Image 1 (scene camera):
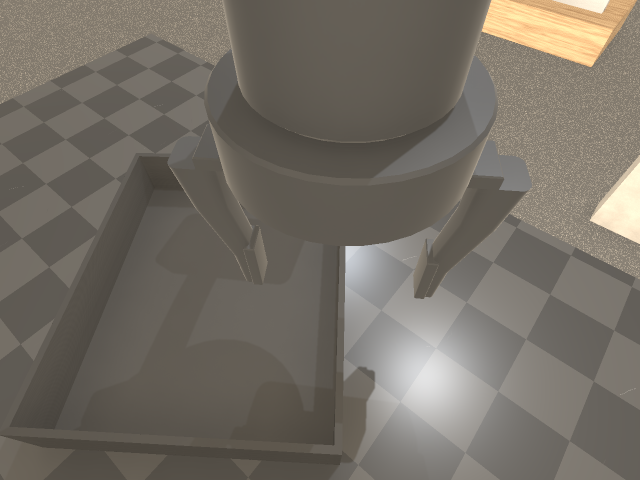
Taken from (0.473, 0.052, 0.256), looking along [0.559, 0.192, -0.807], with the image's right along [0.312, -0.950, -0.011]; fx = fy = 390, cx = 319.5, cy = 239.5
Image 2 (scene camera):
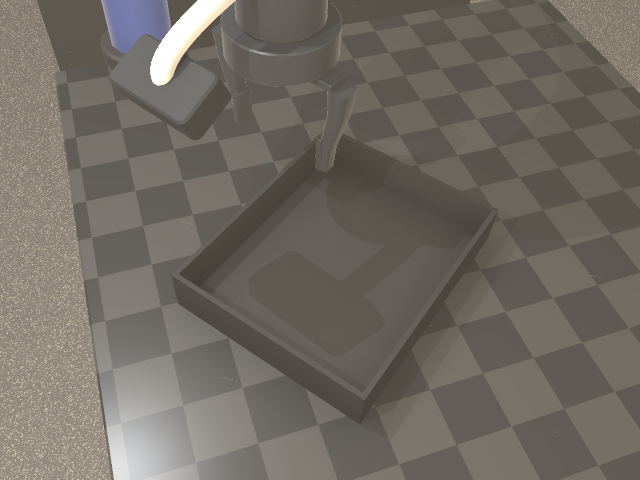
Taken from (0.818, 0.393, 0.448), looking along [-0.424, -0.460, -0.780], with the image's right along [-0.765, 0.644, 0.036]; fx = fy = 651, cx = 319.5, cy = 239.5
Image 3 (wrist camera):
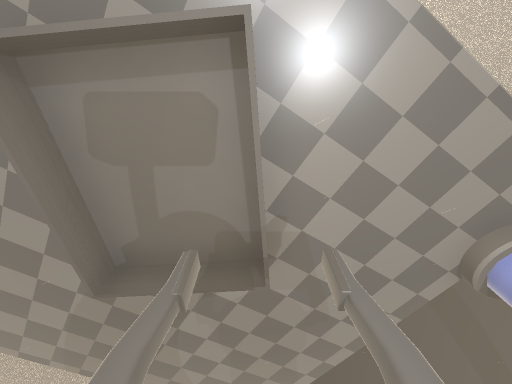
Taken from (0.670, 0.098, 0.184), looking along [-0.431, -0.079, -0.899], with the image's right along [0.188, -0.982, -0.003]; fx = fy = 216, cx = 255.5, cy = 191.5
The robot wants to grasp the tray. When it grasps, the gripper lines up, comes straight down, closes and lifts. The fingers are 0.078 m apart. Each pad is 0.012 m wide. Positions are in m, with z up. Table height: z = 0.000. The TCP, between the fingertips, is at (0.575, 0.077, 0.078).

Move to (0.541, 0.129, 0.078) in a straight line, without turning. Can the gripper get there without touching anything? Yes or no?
Yes
